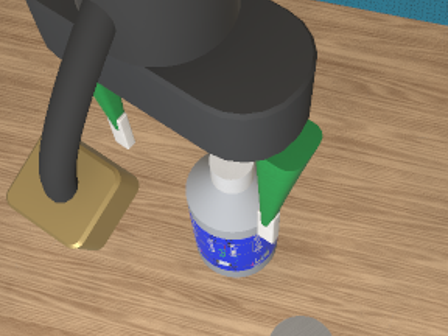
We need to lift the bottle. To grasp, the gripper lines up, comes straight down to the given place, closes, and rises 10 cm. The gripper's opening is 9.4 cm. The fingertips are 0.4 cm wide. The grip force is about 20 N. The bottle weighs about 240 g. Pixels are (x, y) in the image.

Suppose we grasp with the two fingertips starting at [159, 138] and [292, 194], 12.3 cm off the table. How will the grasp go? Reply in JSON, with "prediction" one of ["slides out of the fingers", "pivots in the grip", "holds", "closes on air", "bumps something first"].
{"prediction": "holds"}
